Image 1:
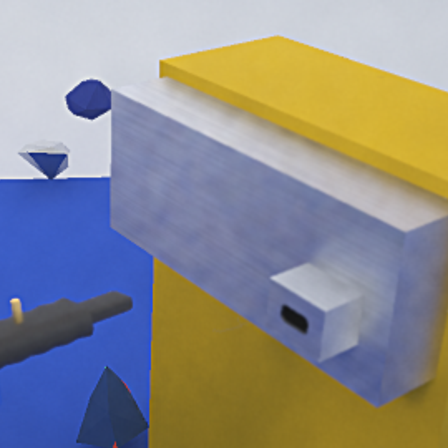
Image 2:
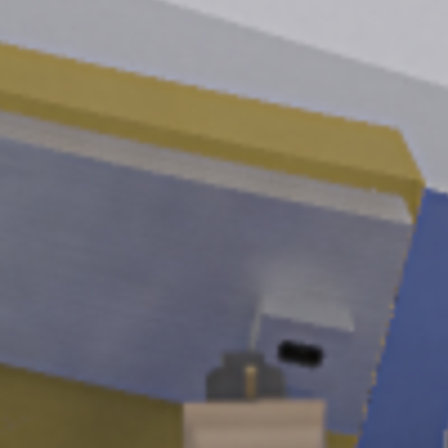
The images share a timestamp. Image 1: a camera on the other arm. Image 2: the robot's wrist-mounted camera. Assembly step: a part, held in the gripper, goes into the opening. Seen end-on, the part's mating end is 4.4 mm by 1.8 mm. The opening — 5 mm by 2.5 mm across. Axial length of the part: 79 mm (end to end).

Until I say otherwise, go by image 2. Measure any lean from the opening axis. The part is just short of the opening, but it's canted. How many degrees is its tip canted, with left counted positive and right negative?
+2°
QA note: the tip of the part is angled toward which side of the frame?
Left
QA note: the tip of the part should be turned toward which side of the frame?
Right
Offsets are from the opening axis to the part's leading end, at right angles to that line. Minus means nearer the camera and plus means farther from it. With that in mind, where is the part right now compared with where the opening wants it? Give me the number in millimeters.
-9.3 mm
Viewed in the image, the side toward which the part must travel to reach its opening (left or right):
Right
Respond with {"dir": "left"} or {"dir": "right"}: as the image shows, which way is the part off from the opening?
{"dir": "left"}
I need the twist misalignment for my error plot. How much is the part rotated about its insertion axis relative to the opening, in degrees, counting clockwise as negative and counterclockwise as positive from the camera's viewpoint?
12°
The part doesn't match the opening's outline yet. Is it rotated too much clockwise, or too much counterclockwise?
It's rotated too much counterclockwise.
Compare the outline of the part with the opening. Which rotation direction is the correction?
Clockwise
